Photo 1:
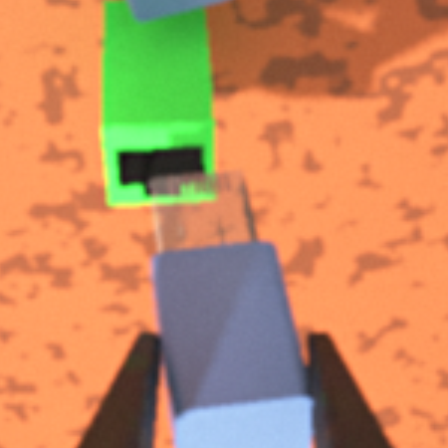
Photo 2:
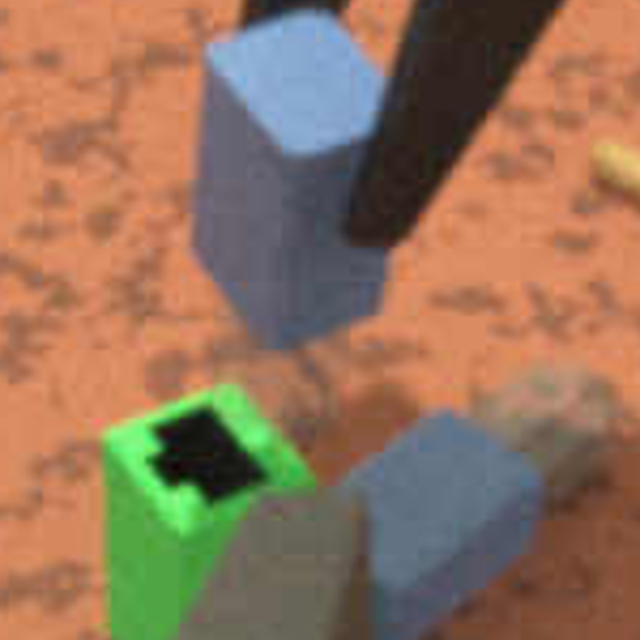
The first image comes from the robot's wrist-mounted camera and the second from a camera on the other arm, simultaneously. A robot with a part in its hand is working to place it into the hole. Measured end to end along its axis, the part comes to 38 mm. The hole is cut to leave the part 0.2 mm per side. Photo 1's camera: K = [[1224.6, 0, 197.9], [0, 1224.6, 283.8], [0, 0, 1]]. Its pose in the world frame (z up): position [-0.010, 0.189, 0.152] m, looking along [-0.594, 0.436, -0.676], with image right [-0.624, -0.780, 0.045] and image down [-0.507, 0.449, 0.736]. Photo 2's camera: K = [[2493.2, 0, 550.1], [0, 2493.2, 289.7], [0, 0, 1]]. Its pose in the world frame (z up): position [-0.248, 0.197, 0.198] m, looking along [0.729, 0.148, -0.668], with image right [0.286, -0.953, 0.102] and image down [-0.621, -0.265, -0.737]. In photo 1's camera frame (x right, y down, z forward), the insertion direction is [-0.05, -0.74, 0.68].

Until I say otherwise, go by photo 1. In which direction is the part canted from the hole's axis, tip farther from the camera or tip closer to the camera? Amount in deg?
0°
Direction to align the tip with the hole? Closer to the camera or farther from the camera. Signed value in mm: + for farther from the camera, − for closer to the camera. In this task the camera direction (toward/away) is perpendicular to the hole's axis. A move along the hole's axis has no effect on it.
4
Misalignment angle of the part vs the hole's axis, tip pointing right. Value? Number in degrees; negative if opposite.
-5
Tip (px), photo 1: (197, 191)
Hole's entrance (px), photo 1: (160, 166)
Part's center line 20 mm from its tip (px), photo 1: (219, 308)
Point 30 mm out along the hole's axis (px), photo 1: (166, 337)
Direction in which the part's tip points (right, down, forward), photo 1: [-0.13, -0.73, 0.67]
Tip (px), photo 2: (274, 395)
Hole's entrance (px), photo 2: (208, 453)
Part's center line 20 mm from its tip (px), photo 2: (290, 241)
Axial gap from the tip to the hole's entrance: 10 mm
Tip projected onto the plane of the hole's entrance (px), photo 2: (271, 468)
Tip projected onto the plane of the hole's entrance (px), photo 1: (194, 142)
